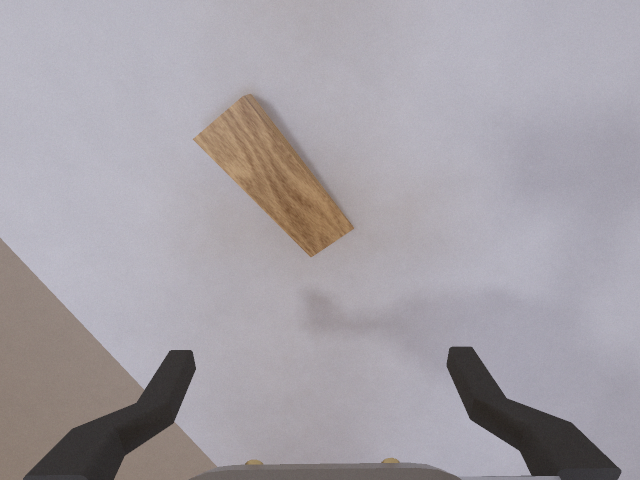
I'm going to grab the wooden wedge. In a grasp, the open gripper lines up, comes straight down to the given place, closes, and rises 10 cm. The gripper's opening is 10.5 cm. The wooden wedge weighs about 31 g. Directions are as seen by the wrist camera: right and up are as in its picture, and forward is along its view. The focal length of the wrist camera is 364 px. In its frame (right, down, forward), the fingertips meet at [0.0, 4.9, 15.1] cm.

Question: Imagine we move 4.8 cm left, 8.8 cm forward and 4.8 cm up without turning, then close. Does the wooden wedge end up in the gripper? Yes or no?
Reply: No

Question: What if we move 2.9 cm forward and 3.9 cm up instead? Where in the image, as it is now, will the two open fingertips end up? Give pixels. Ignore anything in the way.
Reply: [214, 262] and [427, 260]

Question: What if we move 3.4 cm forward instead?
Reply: [217, 338] and [424, 335]
